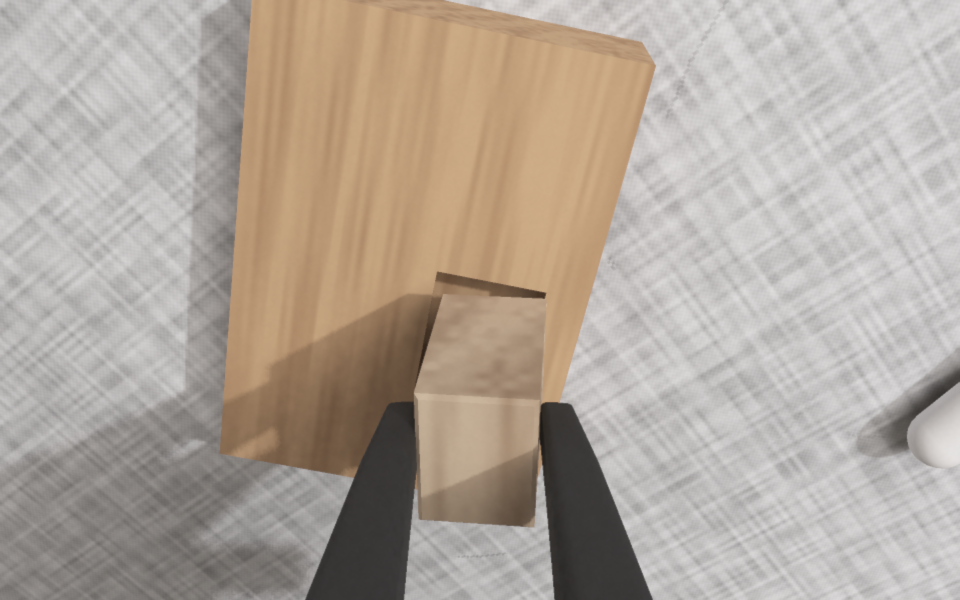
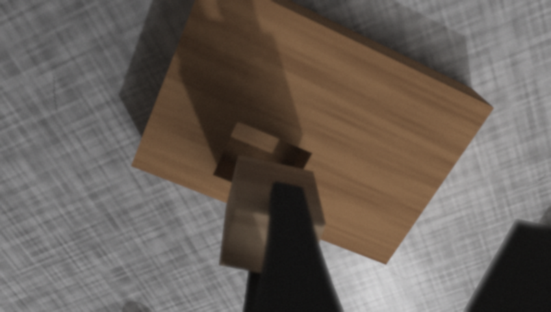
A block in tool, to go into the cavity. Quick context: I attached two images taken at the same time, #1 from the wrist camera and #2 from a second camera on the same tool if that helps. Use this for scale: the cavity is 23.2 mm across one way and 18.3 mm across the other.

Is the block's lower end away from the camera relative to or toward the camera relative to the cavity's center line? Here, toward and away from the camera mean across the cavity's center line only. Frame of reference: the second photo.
away

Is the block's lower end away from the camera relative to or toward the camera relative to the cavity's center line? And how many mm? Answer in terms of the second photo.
away, 3.4 mm

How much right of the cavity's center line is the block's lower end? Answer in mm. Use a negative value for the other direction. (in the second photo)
+2.0

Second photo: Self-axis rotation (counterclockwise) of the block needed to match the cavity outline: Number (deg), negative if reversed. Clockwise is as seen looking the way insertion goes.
-11

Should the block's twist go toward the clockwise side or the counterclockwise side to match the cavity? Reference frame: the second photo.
clockwise

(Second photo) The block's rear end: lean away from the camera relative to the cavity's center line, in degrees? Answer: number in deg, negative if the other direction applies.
-3

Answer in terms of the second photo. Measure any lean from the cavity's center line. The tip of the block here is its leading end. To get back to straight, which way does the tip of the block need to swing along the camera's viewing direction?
Toward the camera

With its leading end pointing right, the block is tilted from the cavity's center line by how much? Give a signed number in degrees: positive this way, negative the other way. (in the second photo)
-1
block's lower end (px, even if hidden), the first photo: (494, 352)
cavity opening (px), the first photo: (478, 341)
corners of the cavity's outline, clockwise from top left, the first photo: (436, 271), (546, 292), (516, 406), (414, 387)
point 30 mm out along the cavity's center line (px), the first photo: (469, 449)
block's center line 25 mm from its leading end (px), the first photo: (478, 446)
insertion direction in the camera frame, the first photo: [0.04, -0.46, 0.89]
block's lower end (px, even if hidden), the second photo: (269, 188)
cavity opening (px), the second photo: (262, 164)
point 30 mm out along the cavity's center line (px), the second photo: (261, 221)
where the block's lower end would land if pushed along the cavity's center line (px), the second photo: (268, 174)
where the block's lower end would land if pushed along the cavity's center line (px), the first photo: (495, 328)

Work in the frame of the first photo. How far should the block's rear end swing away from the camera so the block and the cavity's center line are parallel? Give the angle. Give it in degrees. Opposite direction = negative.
0

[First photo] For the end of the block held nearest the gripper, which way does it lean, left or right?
left

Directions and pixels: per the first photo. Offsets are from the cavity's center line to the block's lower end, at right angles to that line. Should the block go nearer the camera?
No
